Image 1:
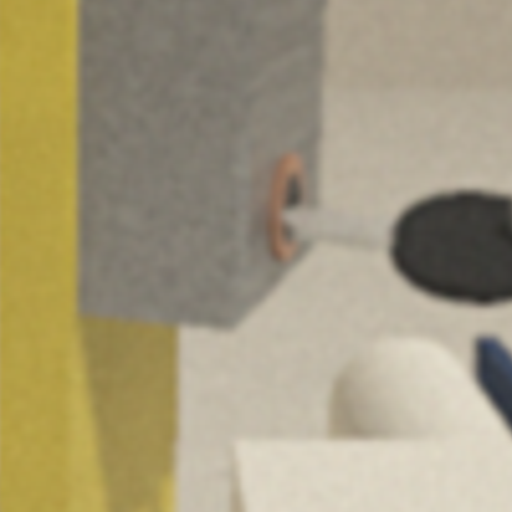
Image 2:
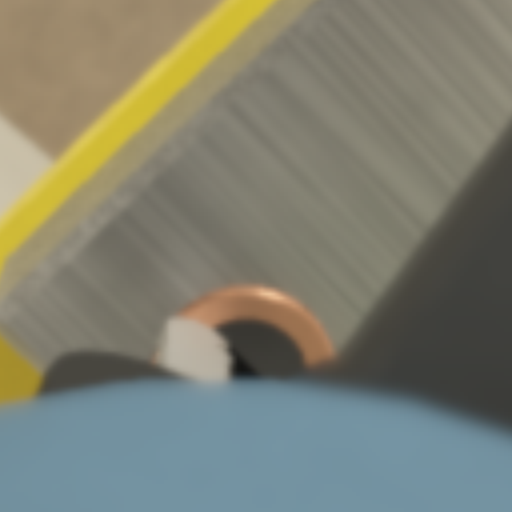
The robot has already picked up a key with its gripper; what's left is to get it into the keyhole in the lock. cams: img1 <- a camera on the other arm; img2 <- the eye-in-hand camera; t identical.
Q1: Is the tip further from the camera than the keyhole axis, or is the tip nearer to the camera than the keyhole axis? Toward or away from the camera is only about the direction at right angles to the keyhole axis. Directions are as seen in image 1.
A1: nearer
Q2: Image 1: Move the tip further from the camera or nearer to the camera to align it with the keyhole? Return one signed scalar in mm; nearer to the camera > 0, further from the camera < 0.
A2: -6.7
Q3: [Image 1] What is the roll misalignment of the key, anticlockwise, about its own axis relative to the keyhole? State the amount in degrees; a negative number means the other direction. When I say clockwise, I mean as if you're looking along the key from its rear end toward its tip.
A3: 20
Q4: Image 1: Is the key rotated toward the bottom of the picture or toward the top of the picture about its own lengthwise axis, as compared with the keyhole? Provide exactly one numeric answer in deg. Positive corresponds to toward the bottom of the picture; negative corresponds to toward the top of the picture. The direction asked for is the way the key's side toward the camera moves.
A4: 20
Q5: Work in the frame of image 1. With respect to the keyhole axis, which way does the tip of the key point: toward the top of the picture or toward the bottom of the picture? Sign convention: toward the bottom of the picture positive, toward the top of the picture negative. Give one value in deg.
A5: -2
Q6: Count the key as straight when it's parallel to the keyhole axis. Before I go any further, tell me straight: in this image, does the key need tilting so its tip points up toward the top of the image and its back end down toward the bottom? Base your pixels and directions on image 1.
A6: No
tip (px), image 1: (282, 219)
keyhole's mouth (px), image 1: (291, 208)
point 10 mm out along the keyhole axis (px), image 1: (348, 213)
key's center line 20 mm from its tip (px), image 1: (399, 235)
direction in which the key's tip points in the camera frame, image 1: [-0.96, -0.12, 0.23]
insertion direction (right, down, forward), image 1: [-0.97, -0.08, 0.24]
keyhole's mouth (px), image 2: (244, 379)
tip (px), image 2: (196, 334)
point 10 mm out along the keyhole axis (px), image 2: (250, 411)
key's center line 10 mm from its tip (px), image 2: (195, 366)
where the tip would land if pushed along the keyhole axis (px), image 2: (196, 333)
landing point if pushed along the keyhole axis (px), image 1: (281, 218)
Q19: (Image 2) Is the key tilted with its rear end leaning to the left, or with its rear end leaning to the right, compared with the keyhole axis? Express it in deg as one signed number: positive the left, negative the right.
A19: 2
